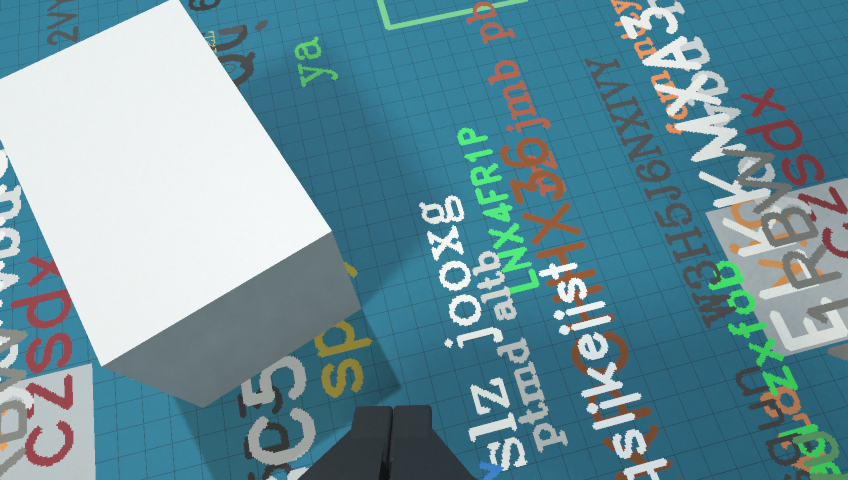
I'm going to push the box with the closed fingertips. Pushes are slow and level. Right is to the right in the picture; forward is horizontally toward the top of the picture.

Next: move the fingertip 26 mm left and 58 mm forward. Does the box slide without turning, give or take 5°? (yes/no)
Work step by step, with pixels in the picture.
The push goes from [393, 418] to [309, 211].
In the picture, it goes mostly up.
The center of mass is at [190, 210]. Projected to the push's height, it's at [158, 172].
The push's line passes right of the center of mass.
Pushing up, right of the center of mass, turns it counterclockwise.
Answer: no
